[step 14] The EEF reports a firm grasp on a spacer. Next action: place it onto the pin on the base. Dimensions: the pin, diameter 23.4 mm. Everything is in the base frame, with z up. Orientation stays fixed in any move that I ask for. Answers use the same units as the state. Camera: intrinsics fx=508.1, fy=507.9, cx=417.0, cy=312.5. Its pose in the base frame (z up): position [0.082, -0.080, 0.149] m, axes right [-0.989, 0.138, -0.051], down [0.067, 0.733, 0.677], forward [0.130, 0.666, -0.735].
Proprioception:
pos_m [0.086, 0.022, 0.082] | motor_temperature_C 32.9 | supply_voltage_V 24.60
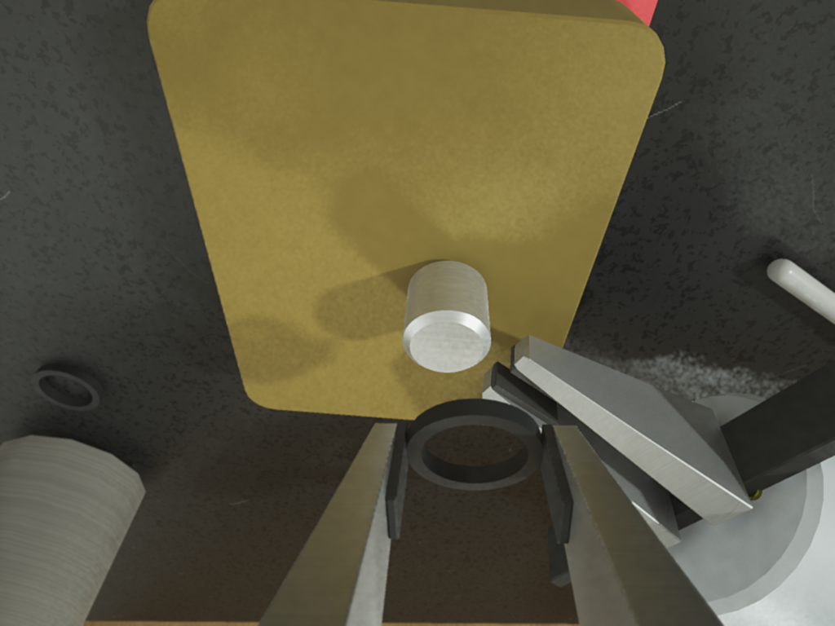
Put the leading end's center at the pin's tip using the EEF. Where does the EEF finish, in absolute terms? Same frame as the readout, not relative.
[0.092, 0.018, 0.057]
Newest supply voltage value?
24.60 V
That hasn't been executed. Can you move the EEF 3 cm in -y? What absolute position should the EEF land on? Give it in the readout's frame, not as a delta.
[0.086, -0.008, 0.082]
